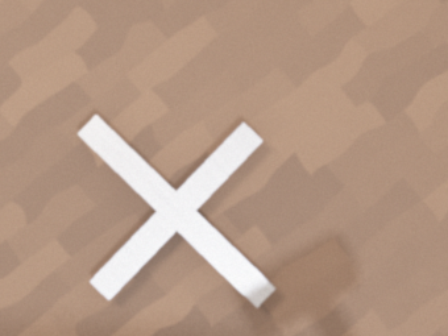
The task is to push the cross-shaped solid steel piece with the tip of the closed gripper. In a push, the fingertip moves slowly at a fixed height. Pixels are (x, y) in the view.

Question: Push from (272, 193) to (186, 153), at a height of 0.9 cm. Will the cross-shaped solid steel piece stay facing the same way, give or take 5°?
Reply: No.
